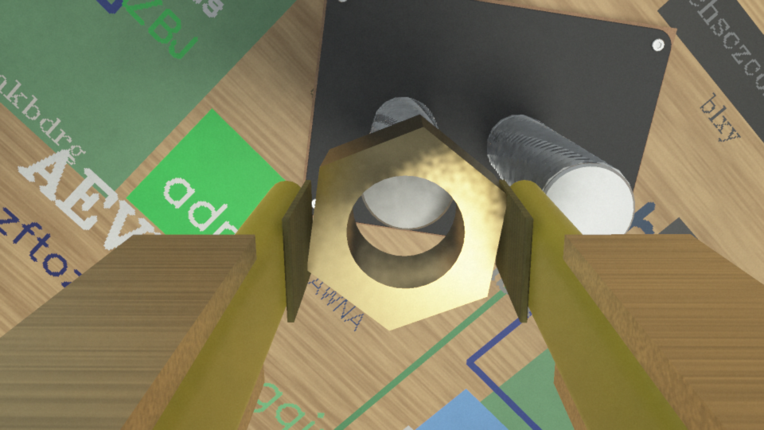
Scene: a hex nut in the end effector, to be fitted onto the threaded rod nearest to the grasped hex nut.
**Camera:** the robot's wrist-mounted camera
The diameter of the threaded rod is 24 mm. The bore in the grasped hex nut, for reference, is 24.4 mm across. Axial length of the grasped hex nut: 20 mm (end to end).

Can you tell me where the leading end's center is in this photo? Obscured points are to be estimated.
(404, 207)
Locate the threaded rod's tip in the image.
(407, 184)
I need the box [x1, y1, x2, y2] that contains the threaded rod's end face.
[362, 139, 453, 228]
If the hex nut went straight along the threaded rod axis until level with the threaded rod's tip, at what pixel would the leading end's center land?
(404, 205)
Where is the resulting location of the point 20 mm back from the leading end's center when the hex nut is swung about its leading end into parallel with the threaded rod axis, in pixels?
(405, 233)
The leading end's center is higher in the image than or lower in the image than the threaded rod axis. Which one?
lower
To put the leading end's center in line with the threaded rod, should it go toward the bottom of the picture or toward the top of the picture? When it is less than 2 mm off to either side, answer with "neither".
up
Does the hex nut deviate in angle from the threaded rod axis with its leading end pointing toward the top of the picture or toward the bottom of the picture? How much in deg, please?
0 deg
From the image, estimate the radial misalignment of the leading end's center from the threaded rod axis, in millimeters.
5.1 mm
